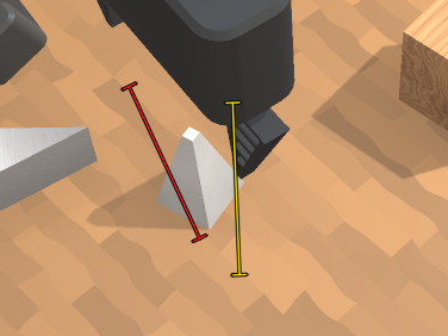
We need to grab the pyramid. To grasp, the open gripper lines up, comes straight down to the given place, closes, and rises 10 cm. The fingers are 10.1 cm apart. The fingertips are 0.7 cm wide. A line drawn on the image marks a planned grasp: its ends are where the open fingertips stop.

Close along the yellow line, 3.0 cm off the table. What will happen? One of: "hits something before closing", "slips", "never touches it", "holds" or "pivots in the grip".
never touches it
